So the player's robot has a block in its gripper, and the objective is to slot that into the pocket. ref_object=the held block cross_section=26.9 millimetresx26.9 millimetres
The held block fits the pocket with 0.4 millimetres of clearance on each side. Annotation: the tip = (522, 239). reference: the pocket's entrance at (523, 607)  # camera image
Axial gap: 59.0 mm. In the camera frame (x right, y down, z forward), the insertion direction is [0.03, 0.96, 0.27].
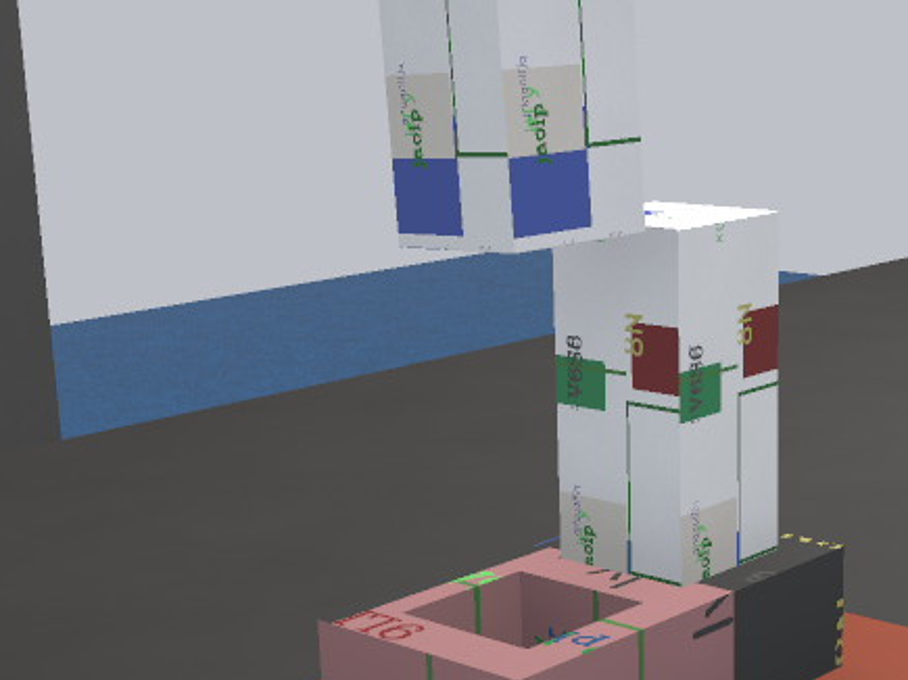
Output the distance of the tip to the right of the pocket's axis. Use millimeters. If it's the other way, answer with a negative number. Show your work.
Tip at (522, 239), pocket at (523, 607)
Gap along the axis ≈ 59.0 mm
Pushed straight in, it lands at (533, 603)
Its miss has a component of 10.8 px right
Scale that way ≈ 6.19 px/mm
Offset = 10.8 / 6.19 = 1.7 mm
So: 1.7
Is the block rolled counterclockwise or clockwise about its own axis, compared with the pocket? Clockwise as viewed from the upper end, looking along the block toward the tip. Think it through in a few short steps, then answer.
Across its tip, its midline runs from (455, 250) to (585, 230)
Matched to the pocket, that would run from (460, 250) to (580, 229)
So it's rolled about 5° clockwise
So: Clockwise
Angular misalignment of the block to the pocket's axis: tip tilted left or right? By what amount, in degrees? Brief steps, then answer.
Tip at (522, 239)
30 mm back along its center line: (508, 39)
If it were straight, that would be at (515, 39)
The difference has a component of 7.4 px left
At about 6.68 px/mm, that's 7.4 / 6.68 = 1.1 mm
Its upper end leans asin(1.1 / 30) = 2° that way, so its tip points right
So: 2 degrees right
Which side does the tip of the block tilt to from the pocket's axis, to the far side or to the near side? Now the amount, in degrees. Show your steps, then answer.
If it were straight, the block would be seen about 82° from end-on
It's seen about 84° from end-on
Its upper end leans 84 - 82 = 2° to the far side, so its tip points to the near side
So: 2 degrees to the near side
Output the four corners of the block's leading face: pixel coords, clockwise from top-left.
(399, 247), (528, 227), (645, 232), (514, 253)
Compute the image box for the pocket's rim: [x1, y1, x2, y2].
[401, 570, 644, 649]
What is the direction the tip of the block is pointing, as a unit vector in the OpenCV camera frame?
[0.06, 0.97, 0.24]
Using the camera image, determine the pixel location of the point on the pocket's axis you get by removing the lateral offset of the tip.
(510, 242)
